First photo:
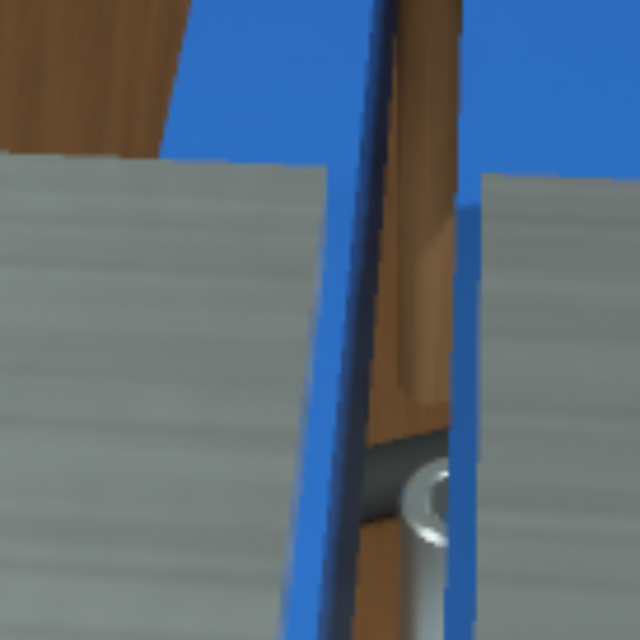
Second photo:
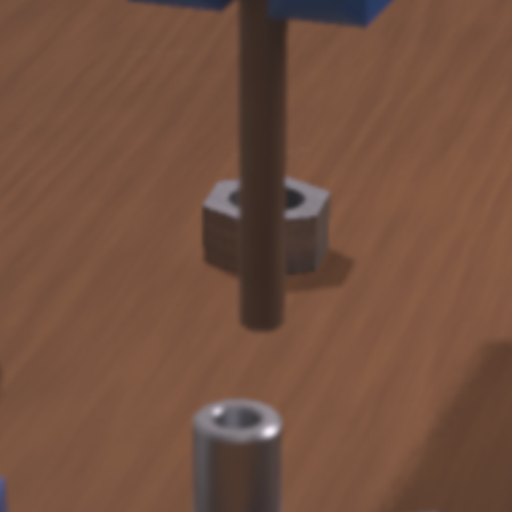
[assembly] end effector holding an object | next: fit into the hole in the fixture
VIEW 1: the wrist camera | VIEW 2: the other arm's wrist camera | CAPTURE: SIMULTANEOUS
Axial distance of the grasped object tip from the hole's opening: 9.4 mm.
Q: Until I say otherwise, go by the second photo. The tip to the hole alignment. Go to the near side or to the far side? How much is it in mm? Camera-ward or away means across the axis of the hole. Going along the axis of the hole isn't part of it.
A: 0.7 mm to the far side
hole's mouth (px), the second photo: (237, 417)
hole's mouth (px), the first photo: (460, 497)
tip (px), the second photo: (261, 325)
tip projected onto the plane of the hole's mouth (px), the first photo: (427, 496)
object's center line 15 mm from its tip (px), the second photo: (262, 166)
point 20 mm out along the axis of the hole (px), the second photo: (237, 211)
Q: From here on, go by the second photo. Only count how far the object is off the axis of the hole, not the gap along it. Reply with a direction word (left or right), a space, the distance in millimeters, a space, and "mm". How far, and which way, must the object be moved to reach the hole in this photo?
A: left 2.1 mm
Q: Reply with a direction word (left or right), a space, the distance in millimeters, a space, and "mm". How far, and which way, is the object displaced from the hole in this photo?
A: right 2.1 mm
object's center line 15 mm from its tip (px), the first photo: (430, 201)
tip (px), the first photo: (428, 387)
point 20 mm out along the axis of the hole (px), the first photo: (464, 258)
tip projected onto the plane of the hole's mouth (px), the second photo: (260, 420)
